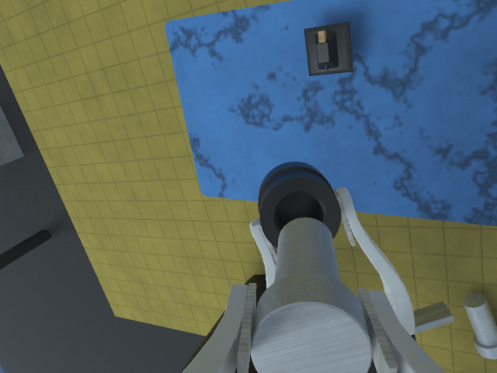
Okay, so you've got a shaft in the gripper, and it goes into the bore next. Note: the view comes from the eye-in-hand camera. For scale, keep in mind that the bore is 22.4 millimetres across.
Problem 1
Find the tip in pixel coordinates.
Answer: (305, 242)

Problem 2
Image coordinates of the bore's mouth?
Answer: (300, 217)

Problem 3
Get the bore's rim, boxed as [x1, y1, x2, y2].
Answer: [276, 194, 323, 239]

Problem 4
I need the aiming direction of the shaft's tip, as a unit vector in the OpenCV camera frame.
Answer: [0.12, -0.32, 0.94]

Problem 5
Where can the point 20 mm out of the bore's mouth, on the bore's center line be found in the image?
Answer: (304, 230)

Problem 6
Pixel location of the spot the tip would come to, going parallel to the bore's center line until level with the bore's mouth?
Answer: (299, 221)

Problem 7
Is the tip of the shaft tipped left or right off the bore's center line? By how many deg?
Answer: right, 6.1 degrees

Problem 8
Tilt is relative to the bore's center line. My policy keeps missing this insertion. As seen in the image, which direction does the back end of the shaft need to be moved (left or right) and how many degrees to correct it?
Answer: Right, 6.1 degrees

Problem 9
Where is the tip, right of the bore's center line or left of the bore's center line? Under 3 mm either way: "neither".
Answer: neither

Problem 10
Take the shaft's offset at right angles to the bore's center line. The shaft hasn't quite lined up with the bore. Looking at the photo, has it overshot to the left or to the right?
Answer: It has overshot to the left.

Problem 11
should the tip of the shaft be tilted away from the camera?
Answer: yes

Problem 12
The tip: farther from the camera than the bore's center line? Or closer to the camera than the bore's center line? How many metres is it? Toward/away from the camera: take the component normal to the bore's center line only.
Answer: farther, 0.0021 m

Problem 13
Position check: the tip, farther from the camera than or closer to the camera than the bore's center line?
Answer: farther
